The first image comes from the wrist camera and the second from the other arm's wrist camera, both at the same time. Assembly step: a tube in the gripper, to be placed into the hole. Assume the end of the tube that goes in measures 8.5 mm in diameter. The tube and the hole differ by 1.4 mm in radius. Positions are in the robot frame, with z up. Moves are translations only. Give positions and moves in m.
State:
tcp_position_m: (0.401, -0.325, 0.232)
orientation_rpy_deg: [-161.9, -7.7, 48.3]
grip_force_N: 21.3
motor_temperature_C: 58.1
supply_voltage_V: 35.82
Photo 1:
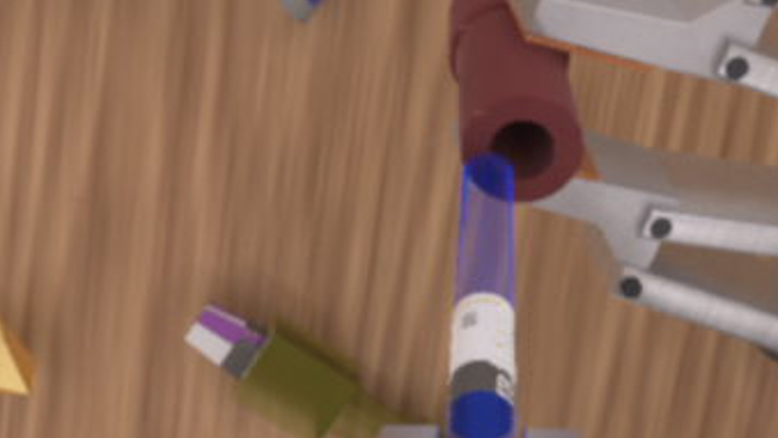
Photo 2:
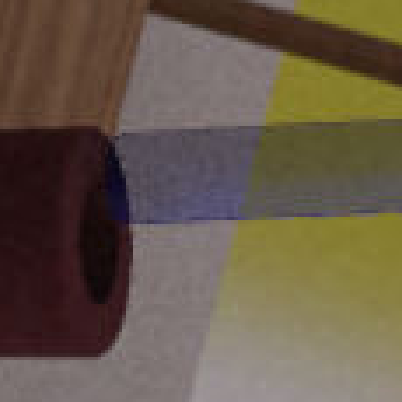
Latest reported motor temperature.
58.1 C
